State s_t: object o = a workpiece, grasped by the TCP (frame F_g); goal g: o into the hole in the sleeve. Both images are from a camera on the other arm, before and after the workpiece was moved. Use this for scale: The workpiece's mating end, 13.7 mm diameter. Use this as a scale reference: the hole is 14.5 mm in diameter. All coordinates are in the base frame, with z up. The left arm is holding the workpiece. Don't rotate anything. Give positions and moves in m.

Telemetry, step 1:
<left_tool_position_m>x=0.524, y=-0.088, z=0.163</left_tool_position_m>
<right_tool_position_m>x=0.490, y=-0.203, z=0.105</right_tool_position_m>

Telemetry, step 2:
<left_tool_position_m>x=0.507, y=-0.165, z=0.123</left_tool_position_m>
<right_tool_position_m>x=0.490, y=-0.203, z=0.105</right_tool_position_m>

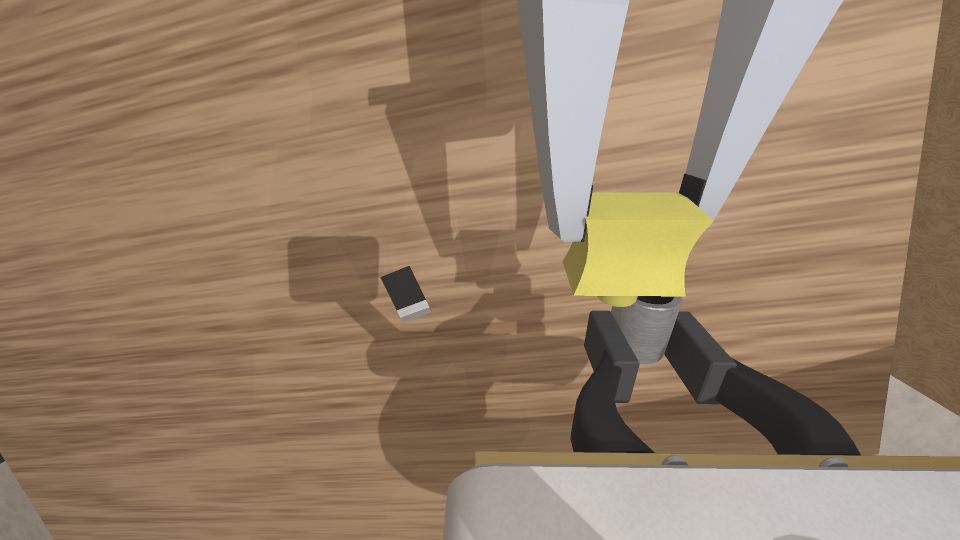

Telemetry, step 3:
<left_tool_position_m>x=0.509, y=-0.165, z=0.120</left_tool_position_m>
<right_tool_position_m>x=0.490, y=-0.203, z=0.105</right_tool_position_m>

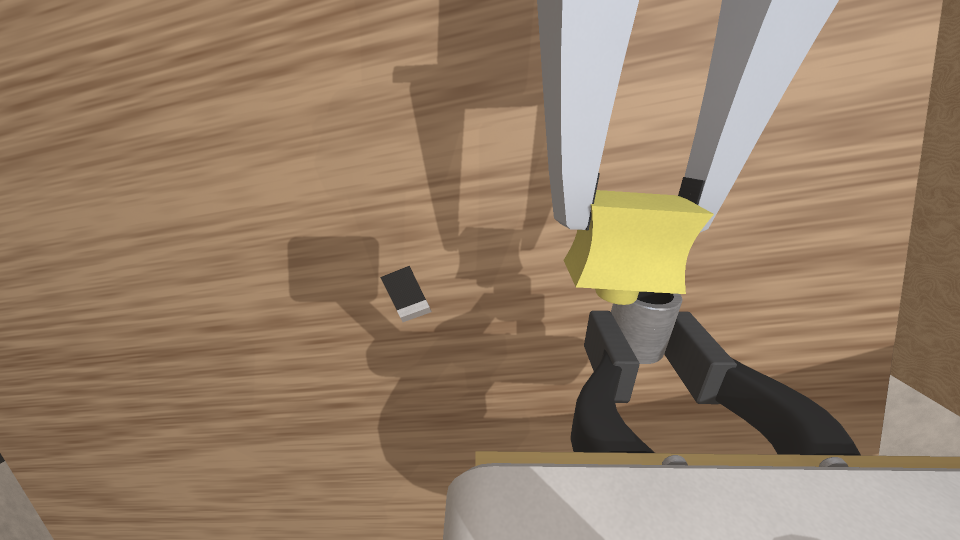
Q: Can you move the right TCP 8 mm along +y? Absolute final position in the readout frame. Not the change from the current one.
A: x=0.490, y=-0.195, z=0.105
